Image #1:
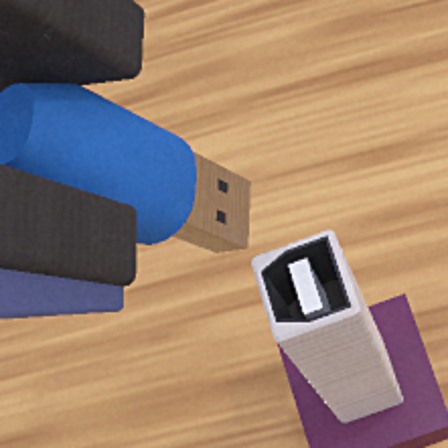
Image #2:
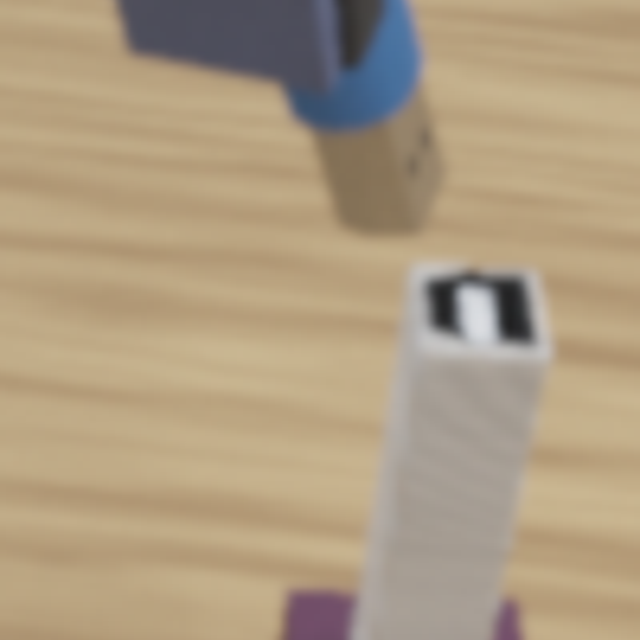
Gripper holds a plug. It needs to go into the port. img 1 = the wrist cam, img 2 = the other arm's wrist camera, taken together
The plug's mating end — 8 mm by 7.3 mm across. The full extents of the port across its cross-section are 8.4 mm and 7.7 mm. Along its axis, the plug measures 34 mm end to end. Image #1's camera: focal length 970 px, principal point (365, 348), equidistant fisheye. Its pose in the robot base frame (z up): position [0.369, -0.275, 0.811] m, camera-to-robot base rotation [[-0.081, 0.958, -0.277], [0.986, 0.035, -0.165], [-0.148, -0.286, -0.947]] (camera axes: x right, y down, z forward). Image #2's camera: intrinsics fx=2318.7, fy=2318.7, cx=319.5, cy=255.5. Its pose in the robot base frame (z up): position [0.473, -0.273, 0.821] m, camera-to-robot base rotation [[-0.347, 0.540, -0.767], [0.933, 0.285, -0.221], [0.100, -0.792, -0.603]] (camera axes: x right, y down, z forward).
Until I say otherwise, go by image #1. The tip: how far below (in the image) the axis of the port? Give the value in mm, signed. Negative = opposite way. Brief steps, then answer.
Tip at (224, 219), port at (303, 283)
Gap along the axis ≈ 1.5 mm
Pushed straight in, it lands at (228, 224)
Its miss has a component of 64.0 px toward the top of the picture
Scale that way ≈ 8.06 px/mm
Offset = 64.0 / 8.06 = 7.9 mm
Answer: -7.9
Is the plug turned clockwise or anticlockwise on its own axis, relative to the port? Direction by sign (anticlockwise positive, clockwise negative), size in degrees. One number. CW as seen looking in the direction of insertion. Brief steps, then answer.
Across its tip, its midline runs from (223, 252) to (226, 186)
Matched to the port, that would run from (233, 249) to (216, 190)
So it's rolled about 21° clockwise
Answer: -21
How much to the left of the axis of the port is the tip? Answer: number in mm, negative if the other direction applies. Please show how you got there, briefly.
Tip at (224, 219), port at (303, 283)
Gap along the axis ≈ 1.5 mm
Pushed straight in, it lands at (228, 224)
Its miss has a component of 78.2 px to the left
Scale that way ≈ 8.46 px/mm
Offset = 78.2 / 8.46 = 9.2 mm
Answer: 9.2
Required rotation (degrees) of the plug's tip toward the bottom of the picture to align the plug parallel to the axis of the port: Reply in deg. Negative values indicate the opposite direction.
6
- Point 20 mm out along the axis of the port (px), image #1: (259, 209)
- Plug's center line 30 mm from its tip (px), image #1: (40, 138)
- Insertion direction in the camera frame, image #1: [0.15, 0.29, 0.95]
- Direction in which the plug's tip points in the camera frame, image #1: [0.45, 0.15, 0.88]
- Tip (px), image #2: (392, 207)
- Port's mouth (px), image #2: (479, 307)
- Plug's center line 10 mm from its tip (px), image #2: (363, 108)
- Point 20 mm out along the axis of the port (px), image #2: (518, 92)
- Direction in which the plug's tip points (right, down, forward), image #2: [0.24, 0.76, 0.61]
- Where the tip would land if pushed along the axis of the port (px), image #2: (389, 222)
